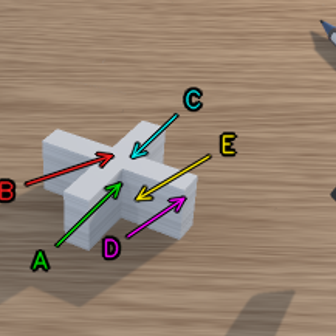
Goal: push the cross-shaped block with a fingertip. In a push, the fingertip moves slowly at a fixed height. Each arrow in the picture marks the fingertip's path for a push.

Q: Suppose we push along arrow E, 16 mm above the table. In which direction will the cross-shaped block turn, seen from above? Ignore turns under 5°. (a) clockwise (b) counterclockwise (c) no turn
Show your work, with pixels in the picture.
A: The push goes from (209, 156) to (137, 199).
In the picture, it goes mostly left.
The center of mass is at (116, 182).
The push's line passes below the center of mass.
Pushing left, below the center of mass, turns it clockwise.
Answer: a
